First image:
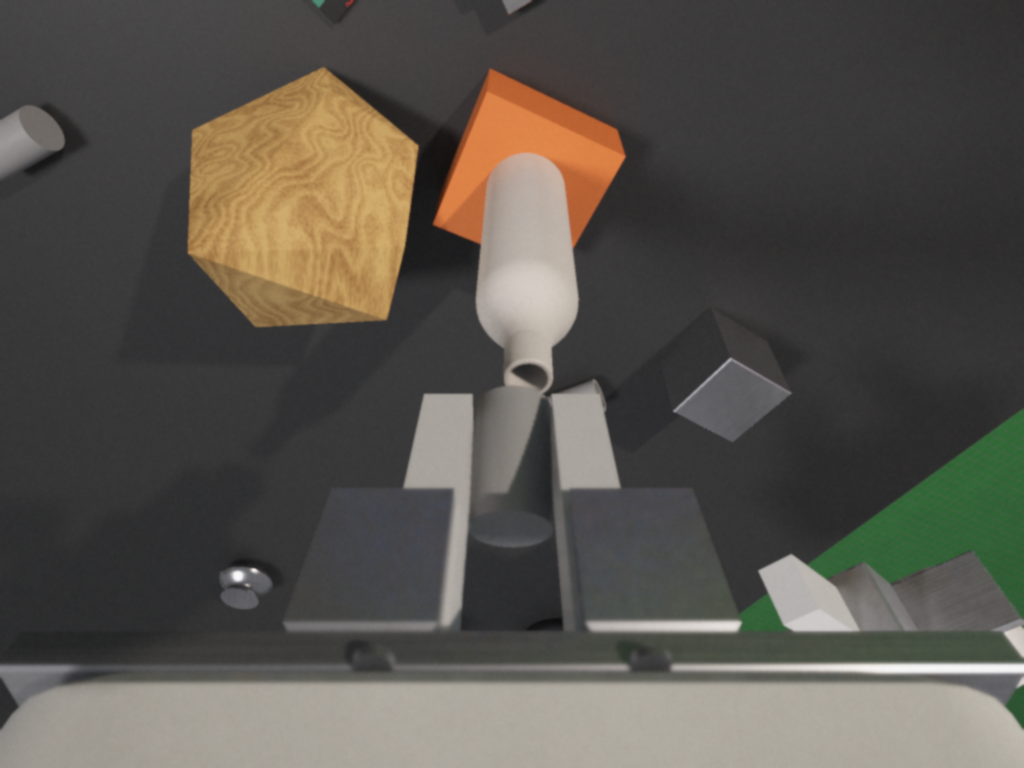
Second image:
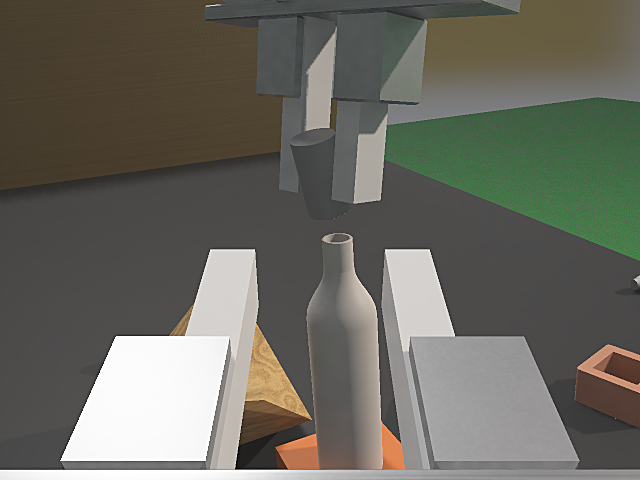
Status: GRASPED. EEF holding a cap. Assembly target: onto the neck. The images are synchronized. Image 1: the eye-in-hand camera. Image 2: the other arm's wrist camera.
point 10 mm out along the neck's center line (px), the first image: (528,406)
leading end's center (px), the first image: (513,407)
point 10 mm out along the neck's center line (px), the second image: (335,213)
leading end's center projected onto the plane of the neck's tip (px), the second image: (331,236)
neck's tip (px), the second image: (337,238)
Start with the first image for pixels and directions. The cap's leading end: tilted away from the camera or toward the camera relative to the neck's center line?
toward
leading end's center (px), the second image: (329,209)
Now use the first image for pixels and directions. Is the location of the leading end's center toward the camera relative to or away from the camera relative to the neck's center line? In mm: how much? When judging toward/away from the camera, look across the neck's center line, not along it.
toward, 1 mm
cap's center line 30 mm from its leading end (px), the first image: (510,527)
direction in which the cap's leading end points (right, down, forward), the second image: [0.22, 0.86, 0.47]
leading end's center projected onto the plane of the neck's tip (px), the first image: (513,377)
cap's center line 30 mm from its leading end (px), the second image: (312,137)
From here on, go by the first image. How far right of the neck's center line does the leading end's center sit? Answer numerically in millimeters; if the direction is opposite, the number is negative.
-3
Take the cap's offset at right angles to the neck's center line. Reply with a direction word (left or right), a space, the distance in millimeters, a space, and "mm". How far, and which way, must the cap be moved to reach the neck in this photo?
right 3 mm
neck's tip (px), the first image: (528,379)
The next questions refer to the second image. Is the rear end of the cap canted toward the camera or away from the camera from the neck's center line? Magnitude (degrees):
toward, 9°
